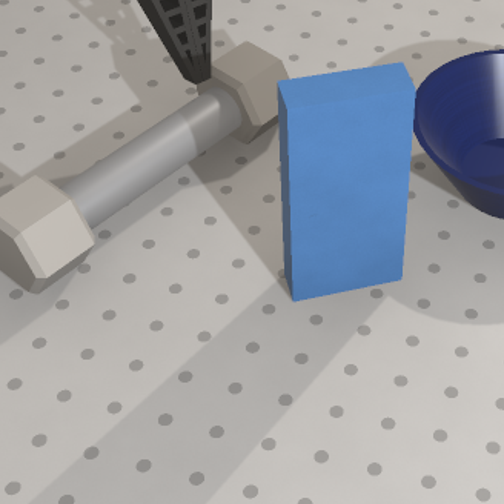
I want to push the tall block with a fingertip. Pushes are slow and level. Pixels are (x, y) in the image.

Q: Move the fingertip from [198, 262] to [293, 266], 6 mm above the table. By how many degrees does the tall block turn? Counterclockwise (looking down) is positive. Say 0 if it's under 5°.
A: 0
